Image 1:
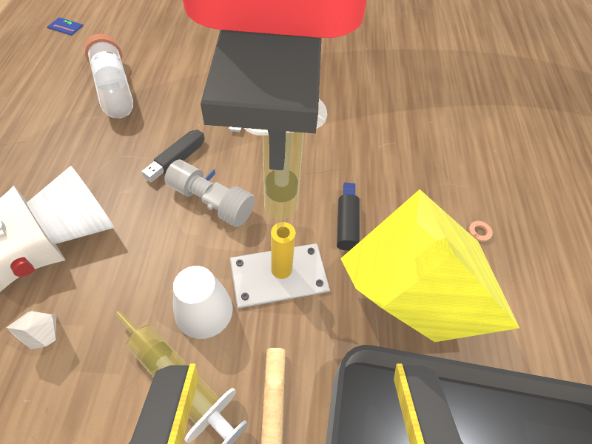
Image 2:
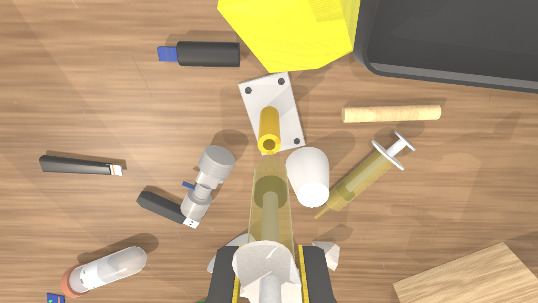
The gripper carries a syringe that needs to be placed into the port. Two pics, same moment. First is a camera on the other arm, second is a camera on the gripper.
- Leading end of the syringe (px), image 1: [280, 226]
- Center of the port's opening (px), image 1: [283, 232]
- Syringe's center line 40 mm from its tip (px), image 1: [281, 177]
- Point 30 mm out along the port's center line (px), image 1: [284, 198]
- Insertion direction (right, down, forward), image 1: [-0.05, 0.54, 0.84]
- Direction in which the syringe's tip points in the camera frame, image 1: [-0.05, 0.55, 0.84]
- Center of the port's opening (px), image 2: [269, 144]
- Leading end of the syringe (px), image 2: [270, 153]
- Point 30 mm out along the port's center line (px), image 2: [268, 175]
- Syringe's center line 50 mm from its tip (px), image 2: [270, 218]
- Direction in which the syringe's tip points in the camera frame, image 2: [0.00, -0.49, 0.87]
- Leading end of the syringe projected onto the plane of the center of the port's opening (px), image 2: [270, 147]
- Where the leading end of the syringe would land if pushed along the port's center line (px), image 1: [280, 233]
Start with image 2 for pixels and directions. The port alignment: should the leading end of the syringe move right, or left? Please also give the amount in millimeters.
Left, 0.8 mm
